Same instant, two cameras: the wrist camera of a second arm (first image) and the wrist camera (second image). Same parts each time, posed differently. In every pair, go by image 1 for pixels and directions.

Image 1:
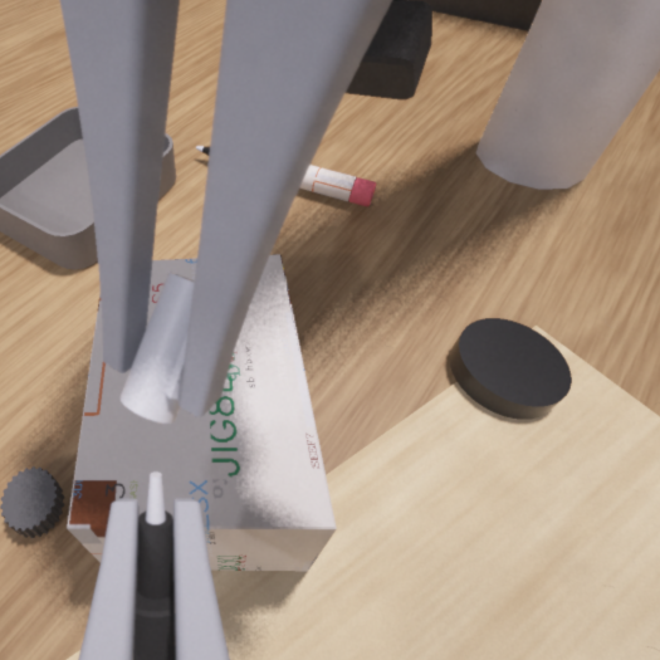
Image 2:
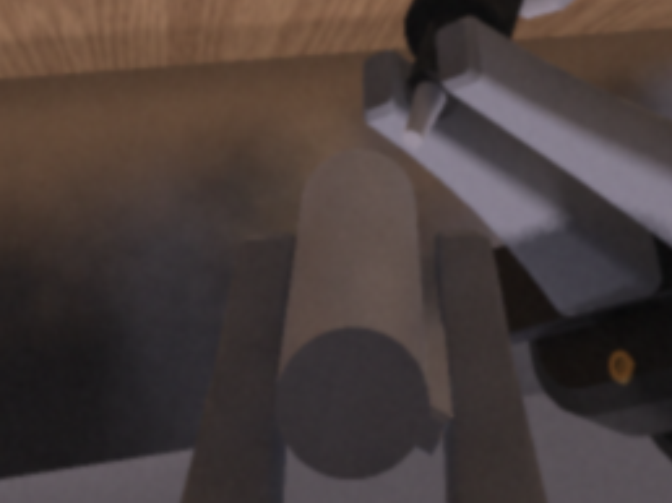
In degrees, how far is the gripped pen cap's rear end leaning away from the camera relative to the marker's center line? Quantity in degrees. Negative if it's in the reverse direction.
0

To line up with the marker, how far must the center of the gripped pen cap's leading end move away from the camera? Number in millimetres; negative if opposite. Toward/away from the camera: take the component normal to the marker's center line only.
-2.2
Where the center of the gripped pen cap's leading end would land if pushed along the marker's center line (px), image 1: (147, 470)
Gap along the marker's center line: 13.2 mm

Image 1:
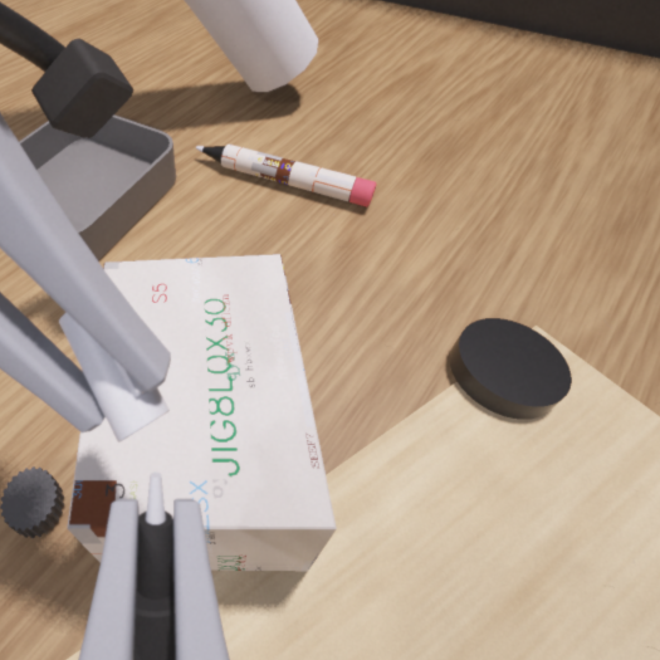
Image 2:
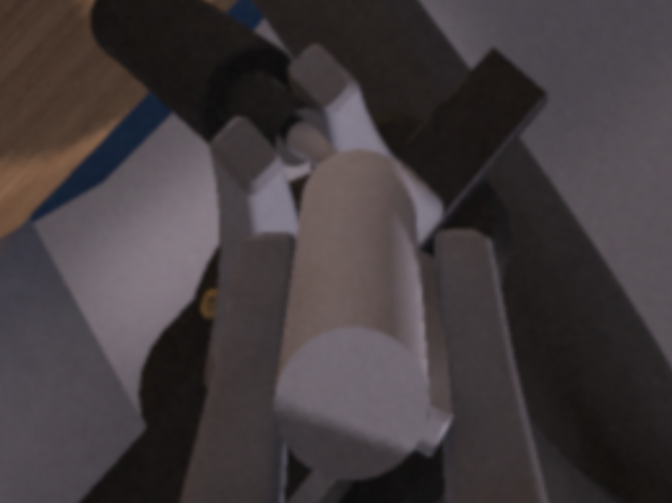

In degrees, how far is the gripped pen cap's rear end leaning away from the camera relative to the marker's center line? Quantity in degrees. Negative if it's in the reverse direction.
20

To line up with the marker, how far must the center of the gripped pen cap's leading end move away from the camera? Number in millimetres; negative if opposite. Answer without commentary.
-2.0
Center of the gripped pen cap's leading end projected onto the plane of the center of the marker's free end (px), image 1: (144, 470)
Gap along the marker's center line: 9.5 mm

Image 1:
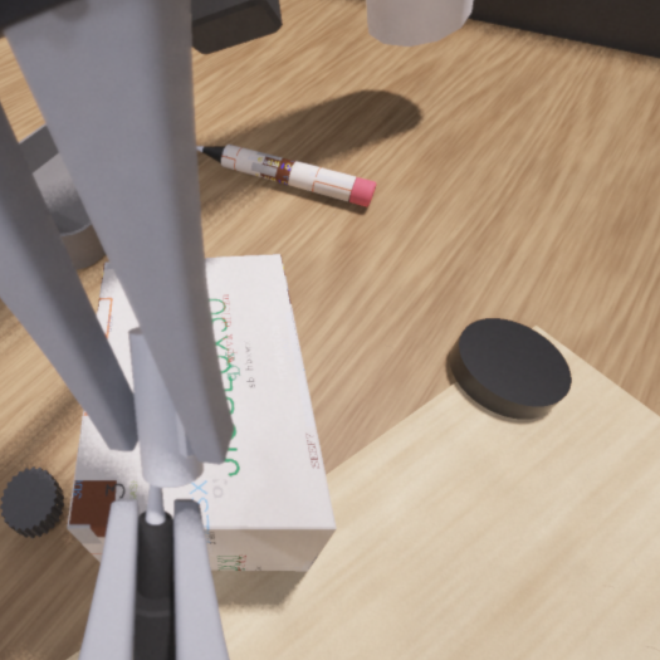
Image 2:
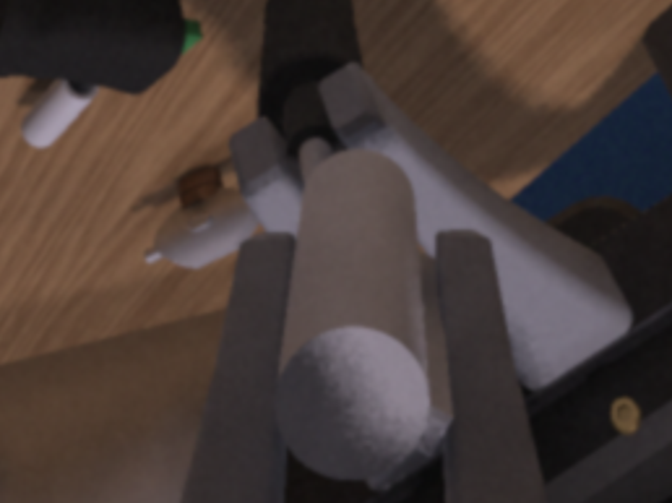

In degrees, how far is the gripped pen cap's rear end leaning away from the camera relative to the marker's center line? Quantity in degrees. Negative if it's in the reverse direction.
-1

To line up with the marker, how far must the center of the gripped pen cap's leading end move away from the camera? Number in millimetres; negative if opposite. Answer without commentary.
3.1
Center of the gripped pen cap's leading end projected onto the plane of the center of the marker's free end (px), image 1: (173, 481)
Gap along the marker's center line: 1.9 mm
